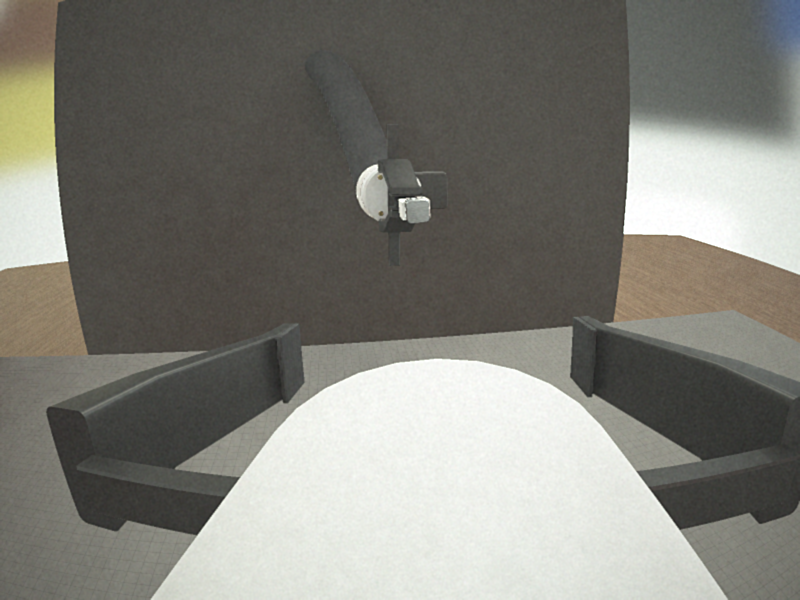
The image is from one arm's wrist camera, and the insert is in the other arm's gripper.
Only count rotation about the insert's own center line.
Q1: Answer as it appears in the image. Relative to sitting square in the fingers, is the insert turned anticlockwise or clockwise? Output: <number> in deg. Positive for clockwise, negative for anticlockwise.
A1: -4.2
